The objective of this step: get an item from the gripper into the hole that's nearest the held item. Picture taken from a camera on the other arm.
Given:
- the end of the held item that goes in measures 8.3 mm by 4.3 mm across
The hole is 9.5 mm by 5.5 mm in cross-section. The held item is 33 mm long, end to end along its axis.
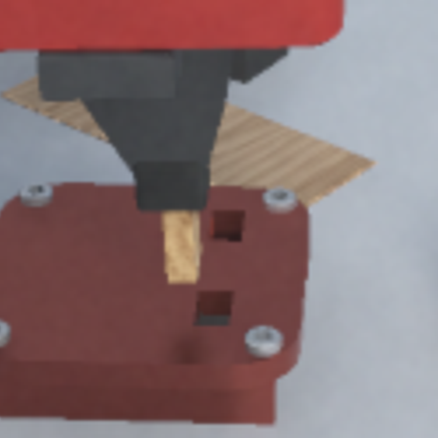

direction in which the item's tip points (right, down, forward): [0.03, 0.87, 0.49]
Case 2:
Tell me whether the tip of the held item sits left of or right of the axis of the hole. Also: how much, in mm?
4.3 mm left
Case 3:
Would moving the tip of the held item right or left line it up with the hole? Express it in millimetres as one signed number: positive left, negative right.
-4.3
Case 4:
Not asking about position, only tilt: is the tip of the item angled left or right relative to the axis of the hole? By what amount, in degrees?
2° right
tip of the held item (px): [184, 267]
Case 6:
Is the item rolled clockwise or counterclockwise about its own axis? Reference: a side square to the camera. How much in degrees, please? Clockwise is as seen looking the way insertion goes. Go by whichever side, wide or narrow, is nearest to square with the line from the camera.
8° clockwise
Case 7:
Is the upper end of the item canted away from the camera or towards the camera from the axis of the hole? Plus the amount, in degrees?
3° towards
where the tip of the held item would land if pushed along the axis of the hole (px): [186, 308]
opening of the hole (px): [213, 308]
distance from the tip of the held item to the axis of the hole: 4.3 mm
